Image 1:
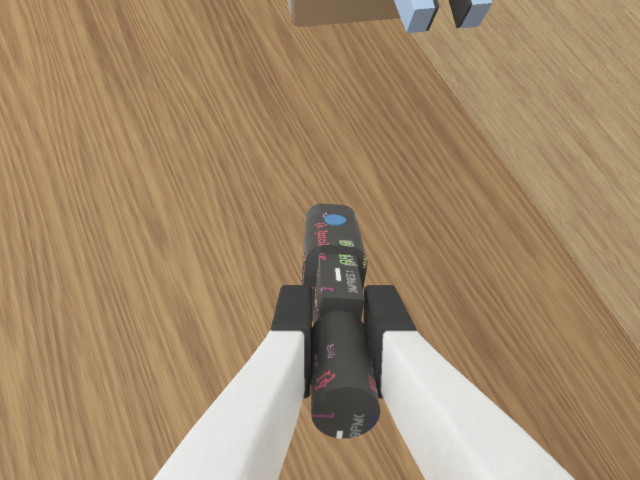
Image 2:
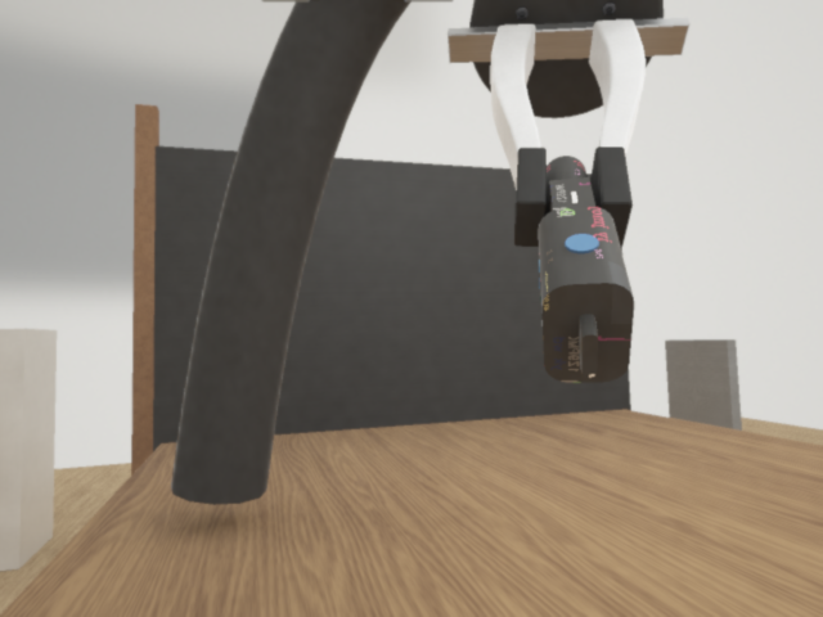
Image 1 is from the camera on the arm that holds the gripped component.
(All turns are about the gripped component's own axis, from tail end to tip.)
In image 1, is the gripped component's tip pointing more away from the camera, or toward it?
away
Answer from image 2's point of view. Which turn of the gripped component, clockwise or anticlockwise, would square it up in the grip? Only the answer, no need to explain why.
clockwise
